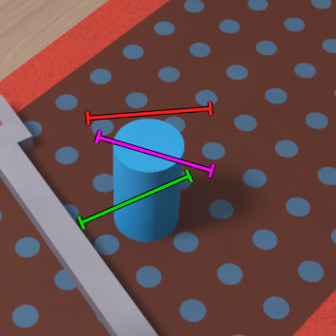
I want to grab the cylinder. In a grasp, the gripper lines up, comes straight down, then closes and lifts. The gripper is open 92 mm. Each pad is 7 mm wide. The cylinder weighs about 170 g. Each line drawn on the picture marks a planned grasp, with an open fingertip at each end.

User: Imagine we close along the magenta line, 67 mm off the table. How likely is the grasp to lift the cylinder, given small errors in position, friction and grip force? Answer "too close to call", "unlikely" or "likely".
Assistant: likely
